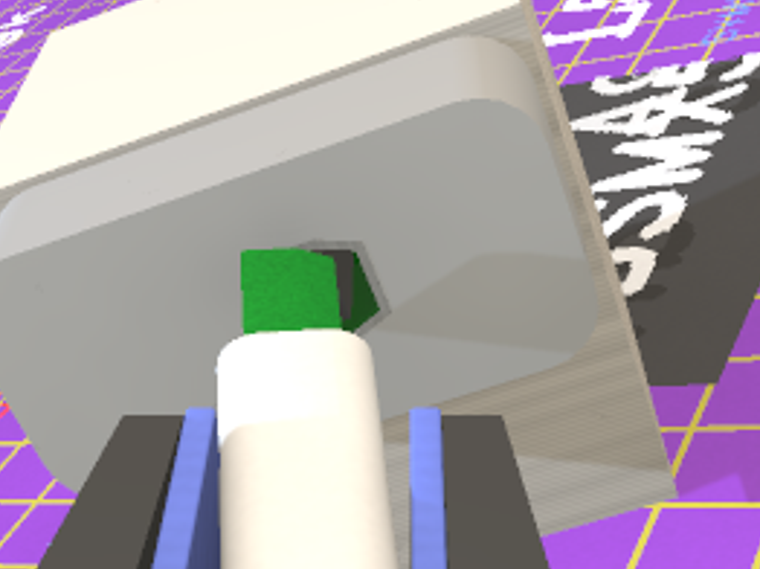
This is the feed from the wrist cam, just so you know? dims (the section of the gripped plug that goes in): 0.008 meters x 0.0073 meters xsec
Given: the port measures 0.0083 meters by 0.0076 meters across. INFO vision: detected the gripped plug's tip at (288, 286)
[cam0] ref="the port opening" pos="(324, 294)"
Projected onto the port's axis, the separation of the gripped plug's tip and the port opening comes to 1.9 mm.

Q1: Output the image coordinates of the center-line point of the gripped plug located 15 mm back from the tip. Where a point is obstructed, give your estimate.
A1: (298, 415)

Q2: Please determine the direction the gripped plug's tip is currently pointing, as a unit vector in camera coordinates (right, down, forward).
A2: [-0.10, -0.71, 0.70]

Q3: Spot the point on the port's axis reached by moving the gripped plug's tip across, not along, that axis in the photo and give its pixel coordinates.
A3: (323, 306)

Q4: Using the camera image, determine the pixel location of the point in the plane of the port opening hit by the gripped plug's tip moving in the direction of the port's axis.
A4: (290, 274)

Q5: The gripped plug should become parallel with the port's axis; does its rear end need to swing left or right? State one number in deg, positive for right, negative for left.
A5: -6.3

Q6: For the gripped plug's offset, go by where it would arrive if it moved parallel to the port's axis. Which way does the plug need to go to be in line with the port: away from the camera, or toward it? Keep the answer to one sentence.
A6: It needs to go away from the camera.

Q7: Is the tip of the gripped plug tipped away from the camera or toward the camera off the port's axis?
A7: toward

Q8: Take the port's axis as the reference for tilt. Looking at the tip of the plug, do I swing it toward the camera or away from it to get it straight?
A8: Away

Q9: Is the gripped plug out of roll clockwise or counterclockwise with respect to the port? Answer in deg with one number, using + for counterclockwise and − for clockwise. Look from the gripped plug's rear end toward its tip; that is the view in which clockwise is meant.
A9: -19.9

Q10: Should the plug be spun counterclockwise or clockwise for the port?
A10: Counterclockwise
